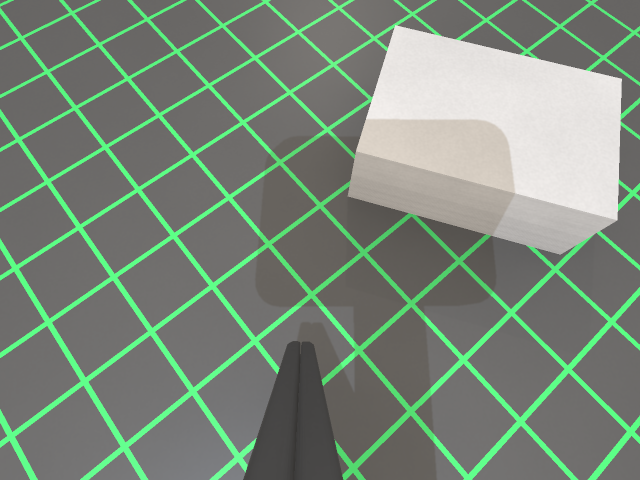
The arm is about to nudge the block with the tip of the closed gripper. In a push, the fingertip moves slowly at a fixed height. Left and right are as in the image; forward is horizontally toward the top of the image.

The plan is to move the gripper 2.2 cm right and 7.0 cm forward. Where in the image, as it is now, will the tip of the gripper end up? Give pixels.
(386, 94)

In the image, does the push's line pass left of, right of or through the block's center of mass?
Left of it

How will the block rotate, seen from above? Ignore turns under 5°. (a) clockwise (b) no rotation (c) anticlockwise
a
